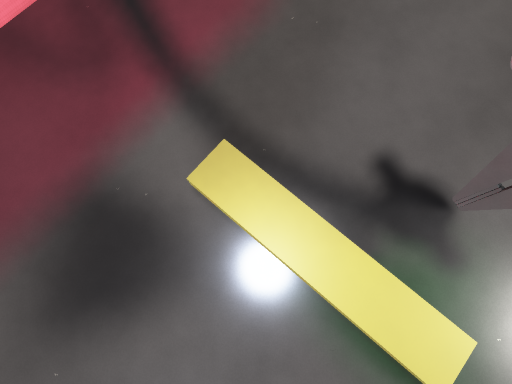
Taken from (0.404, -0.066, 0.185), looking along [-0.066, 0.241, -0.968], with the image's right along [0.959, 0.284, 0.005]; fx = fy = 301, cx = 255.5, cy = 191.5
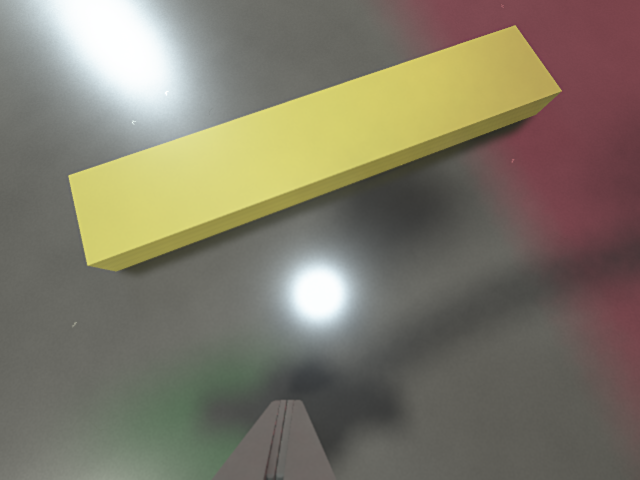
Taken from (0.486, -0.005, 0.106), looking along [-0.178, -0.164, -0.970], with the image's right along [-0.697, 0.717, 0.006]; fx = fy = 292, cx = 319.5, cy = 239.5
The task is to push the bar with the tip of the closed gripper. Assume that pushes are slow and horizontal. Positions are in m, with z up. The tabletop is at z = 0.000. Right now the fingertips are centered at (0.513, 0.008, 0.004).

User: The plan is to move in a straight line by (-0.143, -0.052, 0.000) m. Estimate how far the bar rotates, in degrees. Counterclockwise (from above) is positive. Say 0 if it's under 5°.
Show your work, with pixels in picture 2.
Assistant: The push goes from (287, 405) to (439, 49).
In picture 2, it goes mostly up.
The center of mass is at (326, 141). Projected to the push's height, it's at (325, 145).
The push's line passes right of the center of mass.
Pushing up, right of the center of mass, turns it counterclockwise.
Answer: 22

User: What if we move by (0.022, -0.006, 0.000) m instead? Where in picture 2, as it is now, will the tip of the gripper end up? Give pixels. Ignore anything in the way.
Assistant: (223, 448)
